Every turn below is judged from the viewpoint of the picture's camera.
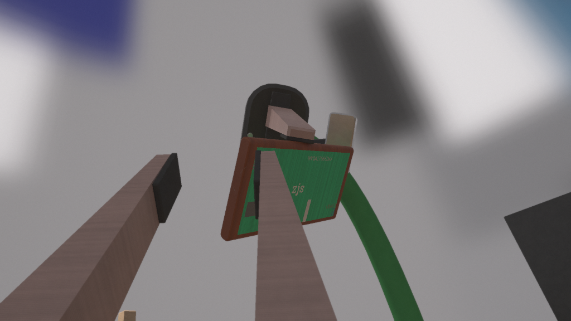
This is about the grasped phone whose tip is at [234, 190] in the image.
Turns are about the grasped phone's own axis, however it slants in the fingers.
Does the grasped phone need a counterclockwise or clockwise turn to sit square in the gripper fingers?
Counterclockwise

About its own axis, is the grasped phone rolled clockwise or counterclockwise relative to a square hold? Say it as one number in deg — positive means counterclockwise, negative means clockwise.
-5.2
